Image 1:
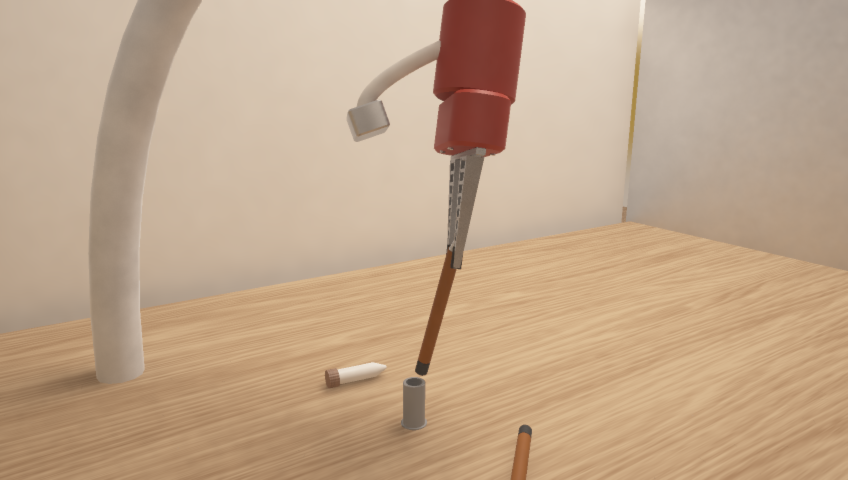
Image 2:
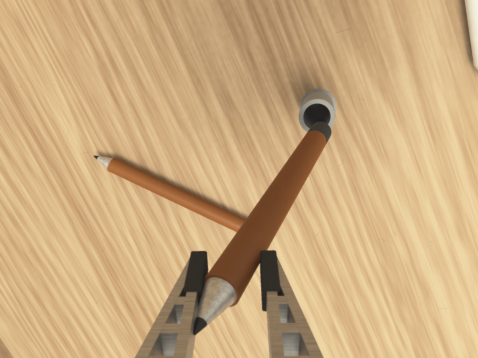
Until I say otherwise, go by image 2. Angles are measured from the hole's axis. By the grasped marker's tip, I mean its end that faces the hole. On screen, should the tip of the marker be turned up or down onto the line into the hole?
down

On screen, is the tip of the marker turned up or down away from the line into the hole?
up

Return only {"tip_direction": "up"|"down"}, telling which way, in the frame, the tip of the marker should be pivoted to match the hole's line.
{"tip_direction": "down"}

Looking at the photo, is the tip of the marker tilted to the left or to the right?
To the right.

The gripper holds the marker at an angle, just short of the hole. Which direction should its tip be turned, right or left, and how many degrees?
Left, 12 degrees

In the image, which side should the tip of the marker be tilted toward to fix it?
Left

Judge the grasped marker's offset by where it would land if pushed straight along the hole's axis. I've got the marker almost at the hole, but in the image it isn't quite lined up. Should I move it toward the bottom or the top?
top

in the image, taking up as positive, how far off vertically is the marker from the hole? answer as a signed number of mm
-7 mm

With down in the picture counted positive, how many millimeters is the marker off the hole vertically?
7 mm

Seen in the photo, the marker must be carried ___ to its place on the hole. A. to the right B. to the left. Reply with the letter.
B

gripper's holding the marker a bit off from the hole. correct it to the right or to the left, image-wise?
to the left

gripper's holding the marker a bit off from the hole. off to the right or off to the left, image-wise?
to the right
